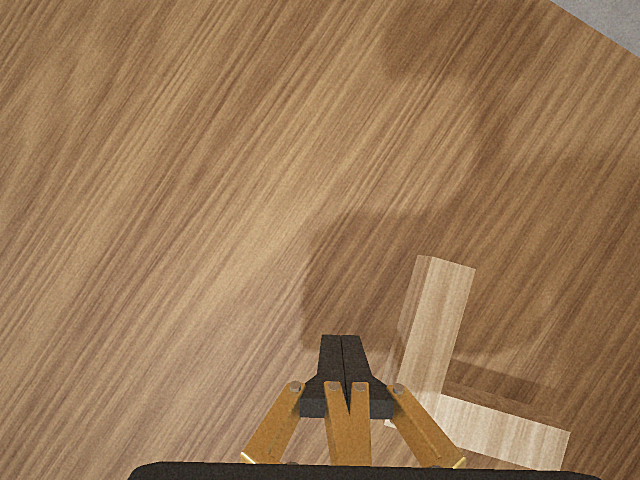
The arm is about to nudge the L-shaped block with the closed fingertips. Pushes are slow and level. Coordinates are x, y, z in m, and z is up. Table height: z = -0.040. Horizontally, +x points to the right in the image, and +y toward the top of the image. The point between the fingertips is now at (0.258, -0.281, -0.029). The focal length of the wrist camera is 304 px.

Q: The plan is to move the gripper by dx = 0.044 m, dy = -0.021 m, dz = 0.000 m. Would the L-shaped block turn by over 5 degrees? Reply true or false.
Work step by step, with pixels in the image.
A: The push goes from (340, 342) to (424, 382).
In the image, it goes mostly right.
The center of mass is at (450, 375).
The push's line passes below the center of mass.
Pushing right, below the center of mass, turns it counterclockwise.
Answer: true
